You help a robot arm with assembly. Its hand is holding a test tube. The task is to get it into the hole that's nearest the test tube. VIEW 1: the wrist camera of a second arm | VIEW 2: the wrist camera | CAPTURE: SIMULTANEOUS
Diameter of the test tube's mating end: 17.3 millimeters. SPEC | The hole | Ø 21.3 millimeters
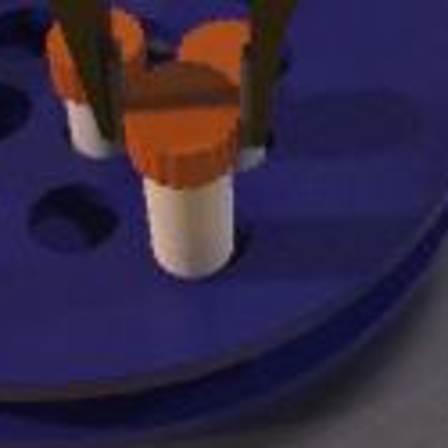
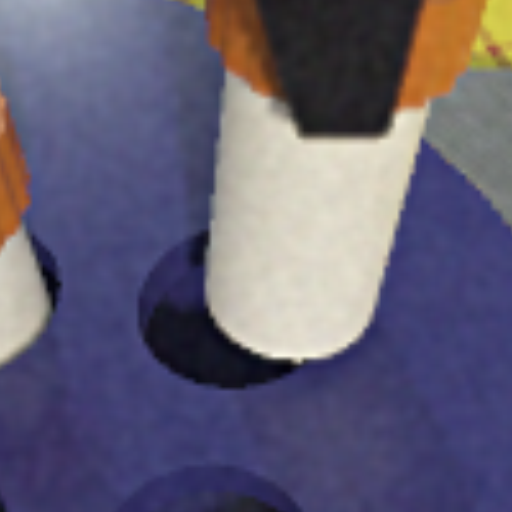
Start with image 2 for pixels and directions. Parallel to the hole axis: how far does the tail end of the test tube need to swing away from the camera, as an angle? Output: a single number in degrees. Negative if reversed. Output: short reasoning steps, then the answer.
Tip at (289, 295)
20 mm back along its center line: (313, 165)
If it were straight, that would be at (278, 167)
The difference has a component of 0.0 px toward the camera
At about 8.26 px/mm, that's 0.0 / 8.26 = 0.0 mm
Its tail end leans asin(0.0 / 20) = 0° that way
So: 0
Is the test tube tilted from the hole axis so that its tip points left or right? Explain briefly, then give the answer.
Tip at (289, 295)
20 mm back along its center line: (313, 165)
If it were straight, that would be at (278, 167)
The difference has a component of 35.0 px right
At about 11.14 px/mm, that's 35.0 / 11.14 = 3.1 mm
Its tail end leans asin(3.1 / 20) = 9° that way, so its tip points left
So: Left
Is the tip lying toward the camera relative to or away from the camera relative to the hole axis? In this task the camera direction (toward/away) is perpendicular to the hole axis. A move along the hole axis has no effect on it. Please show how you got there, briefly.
Image 2: tip at (289, 295), hole at (237, 302)
Image 1: tip at (193, 244), hole at (203, 235)
Let g be the gap along the axis, d the offset away from image 2's camera, and s the offset to the right in image 2
s ≈ 5.5 mm
In image 2 it looks 0.0 mm out along the axis: 0.58 g + 0.81 d - 0.03 s = 0.0
In image 1 it looks -2.4 mm across the axis (right is positive): 1.0 d - 0.04 s = -2.4
Solving: g = 3.3 mm, d = -2.2 mm
So: Toward
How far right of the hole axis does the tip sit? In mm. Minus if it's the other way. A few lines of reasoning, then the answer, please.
Tip at (289, 295), hole at (237, 302)
Gap along the axis ≈ 3.2 mm
Pushed straight in, it lands at (291, 312)
Its miss has a component of 52.3 px right
Scale that way ≈ 9.58 px/mm
Offset = 52.3 / 9.58 = 5.5 mm
So: 5.5
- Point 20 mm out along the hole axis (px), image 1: (200, 172)
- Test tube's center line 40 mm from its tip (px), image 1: (184, 134)
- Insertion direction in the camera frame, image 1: [0.05, 0.63, 0.78]
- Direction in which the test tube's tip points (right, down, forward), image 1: [0.05, 0.50, 0.87]
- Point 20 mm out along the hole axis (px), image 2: (219, 180)
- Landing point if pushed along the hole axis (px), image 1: (193, 254)
